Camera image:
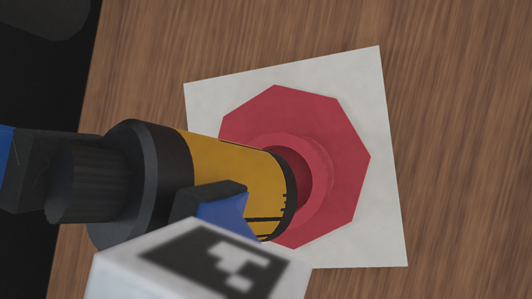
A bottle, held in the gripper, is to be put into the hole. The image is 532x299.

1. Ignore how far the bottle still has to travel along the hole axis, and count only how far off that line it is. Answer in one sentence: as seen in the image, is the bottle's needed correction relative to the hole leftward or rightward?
Its needed correction is leftward.
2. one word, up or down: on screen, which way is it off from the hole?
down
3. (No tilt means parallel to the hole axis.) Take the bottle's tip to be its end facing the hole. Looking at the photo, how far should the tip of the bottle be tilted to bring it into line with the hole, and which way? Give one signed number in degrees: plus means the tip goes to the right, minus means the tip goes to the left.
-24°
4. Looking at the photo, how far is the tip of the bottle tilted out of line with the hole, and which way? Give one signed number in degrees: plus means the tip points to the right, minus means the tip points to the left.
24°
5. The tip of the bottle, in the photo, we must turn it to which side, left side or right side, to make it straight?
left
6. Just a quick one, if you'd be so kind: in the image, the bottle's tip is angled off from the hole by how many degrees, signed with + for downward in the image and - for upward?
+8°
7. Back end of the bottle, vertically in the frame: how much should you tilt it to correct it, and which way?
8°, down
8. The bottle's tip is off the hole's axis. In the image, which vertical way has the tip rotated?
Down
